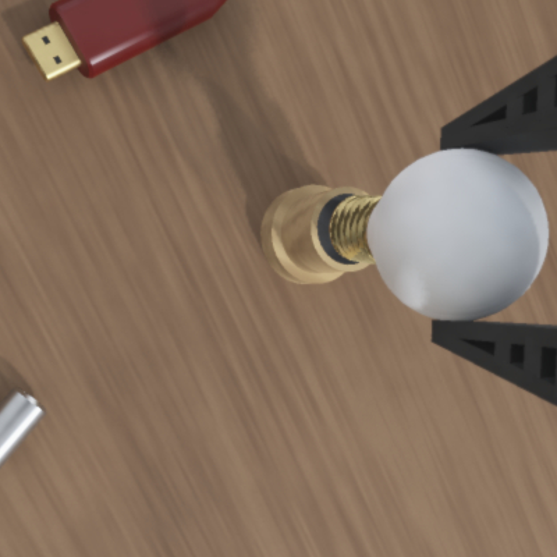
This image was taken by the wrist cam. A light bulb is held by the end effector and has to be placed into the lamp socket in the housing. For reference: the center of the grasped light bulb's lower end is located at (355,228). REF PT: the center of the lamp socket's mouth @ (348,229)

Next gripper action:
Swing the light bulb's back end 7.6 degrees toward the top of the picture and 4.1 degrees toward the viewer, pivoting on its leading end. Then push it straight in.
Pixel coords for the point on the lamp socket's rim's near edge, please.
(317,234)
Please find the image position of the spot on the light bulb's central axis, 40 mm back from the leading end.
(521,241)
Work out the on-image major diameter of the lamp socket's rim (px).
71 px
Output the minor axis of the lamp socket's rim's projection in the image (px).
62 px
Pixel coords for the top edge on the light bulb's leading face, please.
(352,196)
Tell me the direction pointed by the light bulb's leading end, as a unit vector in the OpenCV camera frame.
[-0.49, -0.15, 0.86]
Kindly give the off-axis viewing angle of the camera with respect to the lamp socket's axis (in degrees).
29.6 degrees
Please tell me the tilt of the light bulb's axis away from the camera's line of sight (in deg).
34.9 degrees
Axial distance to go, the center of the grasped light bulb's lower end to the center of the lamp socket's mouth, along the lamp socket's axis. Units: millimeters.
2 mm
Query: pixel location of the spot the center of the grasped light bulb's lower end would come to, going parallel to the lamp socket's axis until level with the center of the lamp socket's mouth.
(348,229)
